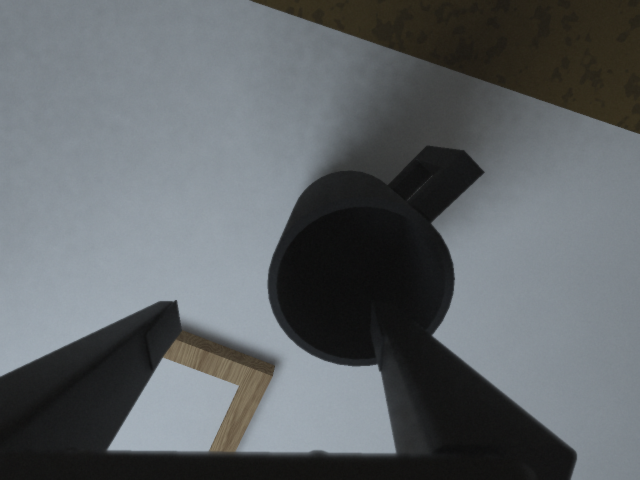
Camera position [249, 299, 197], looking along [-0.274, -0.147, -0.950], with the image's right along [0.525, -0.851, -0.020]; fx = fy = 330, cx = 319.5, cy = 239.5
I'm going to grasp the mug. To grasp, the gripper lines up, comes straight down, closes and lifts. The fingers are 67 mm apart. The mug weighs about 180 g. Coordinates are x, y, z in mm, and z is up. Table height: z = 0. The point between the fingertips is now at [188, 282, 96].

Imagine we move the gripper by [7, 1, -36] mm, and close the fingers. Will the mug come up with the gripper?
Yes.

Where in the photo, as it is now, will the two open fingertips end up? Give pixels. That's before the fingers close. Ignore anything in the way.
[218, 260] and [367, 260]

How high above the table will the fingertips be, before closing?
60 mm
